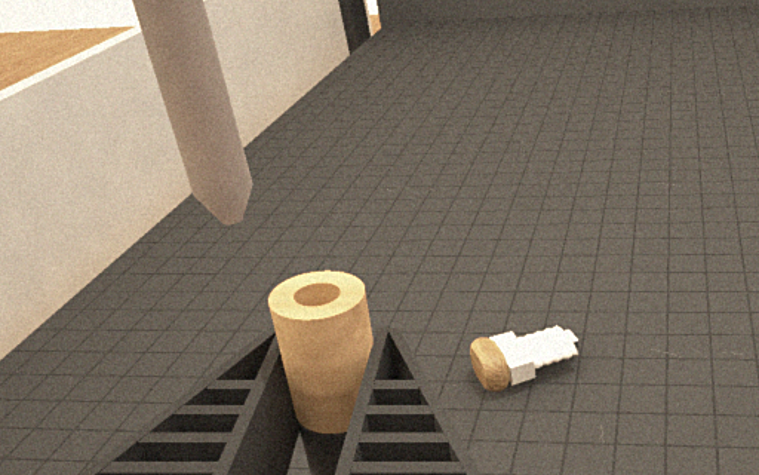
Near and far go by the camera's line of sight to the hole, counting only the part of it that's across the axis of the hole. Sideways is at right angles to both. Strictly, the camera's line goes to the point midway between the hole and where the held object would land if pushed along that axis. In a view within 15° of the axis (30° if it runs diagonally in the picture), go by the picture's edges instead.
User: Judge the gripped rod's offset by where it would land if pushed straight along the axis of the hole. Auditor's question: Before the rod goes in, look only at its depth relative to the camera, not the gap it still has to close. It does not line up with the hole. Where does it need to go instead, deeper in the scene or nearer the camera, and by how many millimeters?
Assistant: Deeper in the scene, 15 mm
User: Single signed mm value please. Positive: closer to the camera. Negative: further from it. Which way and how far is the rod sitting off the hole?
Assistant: 15
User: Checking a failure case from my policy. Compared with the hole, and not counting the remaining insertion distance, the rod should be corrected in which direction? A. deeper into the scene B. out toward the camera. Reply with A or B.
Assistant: A
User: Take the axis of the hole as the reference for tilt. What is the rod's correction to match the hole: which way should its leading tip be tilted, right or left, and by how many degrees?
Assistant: Left, 1.8 degrees
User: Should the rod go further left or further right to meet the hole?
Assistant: right
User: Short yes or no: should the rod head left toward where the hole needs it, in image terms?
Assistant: No
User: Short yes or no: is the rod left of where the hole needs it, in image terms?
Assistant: Yes
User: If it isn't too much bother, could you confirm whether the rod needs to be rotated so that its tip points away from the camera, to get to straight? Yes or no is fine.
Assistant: Yes
